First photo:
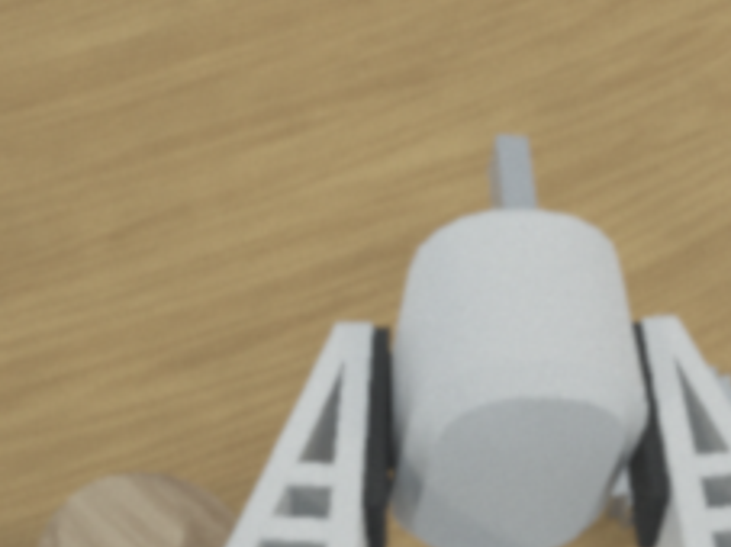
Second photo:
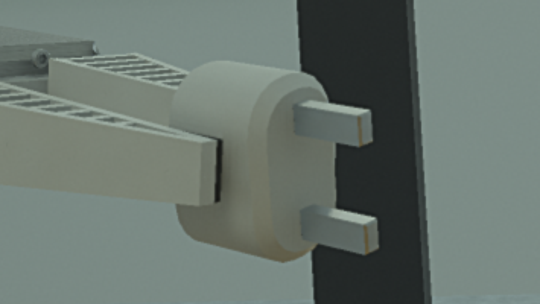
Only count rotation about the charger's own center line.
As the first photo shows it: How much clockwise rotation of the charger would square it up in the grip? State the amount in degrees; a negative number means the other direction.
-9
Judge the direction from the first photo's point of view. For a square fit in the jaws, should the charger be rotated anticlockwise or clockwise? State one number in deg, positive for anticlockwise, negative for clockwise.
9
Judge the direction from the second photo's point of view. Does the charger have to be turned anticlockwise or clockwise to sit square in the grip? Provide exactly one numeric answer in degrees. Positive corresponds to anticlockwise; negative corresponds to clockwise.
-9
